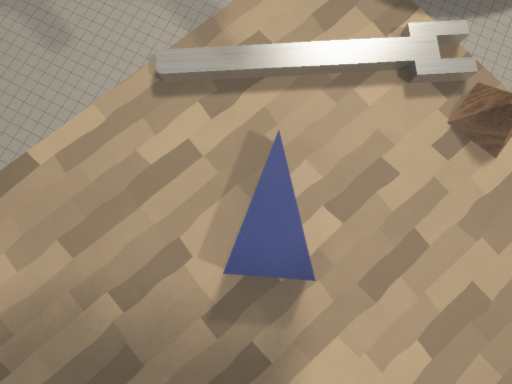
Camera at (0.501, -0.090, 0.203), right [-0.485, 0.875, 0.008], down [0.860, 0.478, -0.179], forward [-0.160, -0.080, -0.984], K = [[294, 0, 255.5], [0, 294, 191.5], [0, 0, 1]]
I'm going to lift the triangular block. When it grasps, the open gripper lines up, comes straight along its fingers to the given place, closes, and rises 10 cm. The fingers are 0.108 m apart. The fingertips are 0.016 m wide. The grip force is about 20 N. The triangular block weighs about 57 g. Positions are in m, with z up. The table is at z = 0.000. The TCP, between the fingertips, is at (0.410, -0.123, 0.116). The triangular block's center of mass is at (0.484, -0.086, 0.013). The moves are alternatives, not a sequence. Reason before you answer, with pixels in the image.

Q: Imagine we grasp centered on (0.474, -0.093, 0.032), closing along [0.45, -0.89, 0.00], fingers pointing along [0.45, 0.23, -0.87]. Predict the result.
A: Open fingertips: (179, 199) and (363, 205)
Their height above the table: 0.032 m
Way in: clear.
Between the pads: nothing. They close 0.003 m short of it.
Answer: The fingers miss it, and close on air.

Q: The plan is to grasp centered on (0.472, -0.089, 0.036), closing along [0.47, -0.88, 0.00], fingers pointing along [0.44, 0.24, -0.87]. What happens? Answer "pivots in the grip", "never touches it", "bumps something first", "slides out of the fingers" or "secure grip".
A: Open fingertips: (185, 199) and (373, 202)
Their height above the table: 0.036 m
Way in: clear.
Between the pads: nothing. They close 0.008 m short of it.
Answer: never touches it
